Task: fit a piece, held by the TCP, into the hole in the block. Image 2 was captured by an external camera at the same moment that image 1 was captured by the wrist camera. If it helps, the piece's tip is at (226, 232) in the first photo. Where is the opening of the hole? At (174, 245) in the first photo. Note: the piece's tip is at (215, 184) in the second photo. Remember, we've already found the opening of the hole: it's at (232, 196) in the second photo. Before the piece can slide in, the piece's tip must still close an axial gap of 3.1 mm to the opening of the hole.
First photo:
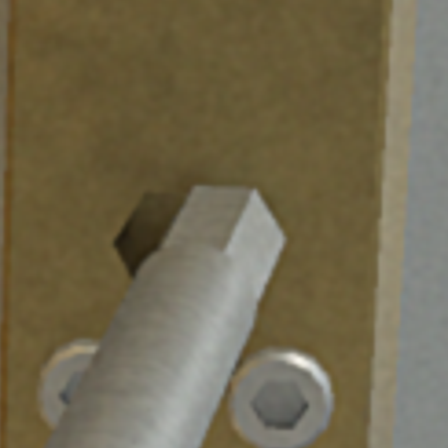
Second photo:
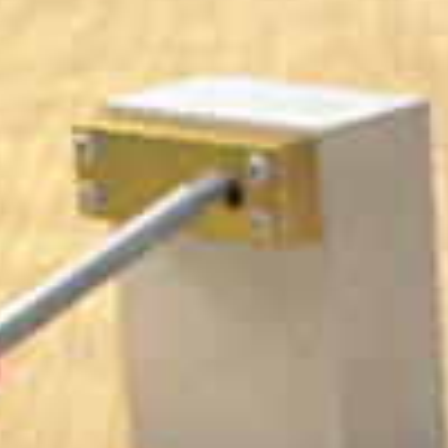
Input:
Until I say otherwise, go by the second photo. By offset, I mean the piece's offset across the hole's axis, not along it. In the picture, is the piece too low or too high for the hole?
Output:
It's too high in the picture.

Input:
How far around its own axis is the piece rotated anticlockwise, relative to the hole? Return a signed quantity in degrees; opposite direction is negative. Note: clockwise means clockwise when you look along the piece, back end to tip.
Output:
2

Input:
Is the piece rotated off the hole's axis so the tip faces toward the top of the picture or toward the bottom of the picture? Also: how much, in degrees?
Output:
12° up

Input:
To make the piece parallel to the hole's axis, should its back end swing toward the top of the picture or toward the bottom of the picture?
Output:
Up

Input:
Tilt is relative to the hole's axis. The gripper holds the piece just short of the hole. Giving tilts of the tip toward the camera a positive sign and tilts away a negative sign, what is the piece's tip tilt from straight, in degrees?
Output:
-8°

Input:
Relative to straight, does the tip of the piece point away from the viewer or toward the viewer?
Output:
away
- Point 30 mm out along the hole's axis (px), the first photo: (161, 371)
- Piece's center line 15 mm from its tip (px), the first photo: (176, 336)
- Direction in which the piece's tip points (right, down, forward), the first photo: [0.26, -0.41, 0.87]
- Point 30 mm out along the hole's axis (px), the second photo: (128, 226)
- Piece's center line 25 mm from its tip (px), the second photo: (149, 230)
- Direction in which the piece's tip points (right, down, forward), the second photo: [0.43, -0.38, 0.82]
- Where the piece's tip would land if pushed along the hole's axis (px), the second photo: (226, 181)
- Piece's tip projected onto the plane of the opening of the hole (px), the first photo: (227, 221)

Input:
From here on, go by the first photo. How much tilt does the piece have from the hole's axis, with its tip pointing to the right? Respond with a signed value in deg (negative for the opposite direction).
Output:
10

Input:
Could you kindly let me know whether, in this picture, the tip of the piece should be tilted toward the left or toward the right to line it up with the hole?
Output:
The tip should be tilted toward the left.
